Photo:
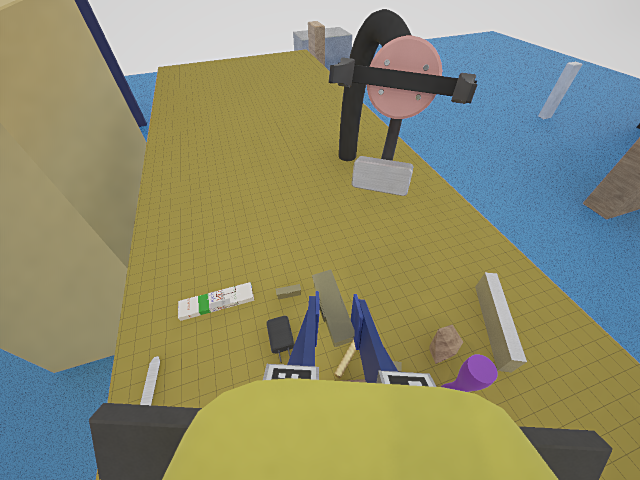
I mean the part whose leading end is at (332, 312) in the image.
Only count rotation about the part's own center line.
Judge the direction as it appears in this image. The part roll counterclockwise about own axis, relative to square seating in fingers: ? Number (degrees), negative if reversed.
21
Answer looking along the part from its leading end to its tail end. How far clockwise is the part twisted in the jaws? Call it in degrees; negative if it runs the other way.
21
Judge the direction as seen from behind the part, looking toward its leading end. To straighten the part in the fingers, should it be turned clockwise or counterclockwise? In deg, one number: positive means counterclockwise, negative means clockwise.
-21
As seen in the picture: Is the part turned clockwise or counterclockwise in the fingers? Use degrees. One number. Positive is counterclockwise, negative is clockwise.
21
